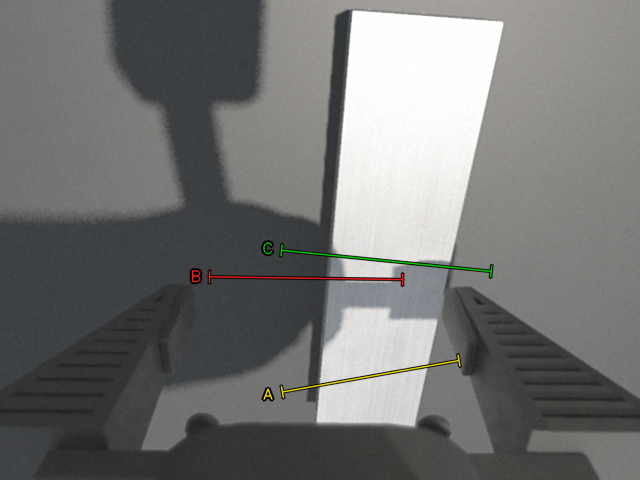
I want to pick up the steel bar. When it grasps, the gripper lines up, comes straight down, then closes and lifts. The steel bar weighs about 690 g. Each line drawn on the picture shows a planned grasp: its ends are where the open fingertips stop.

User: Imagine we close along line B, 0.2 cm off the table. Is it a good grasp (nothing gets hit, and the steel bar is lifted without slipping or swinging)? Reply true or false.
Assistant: false
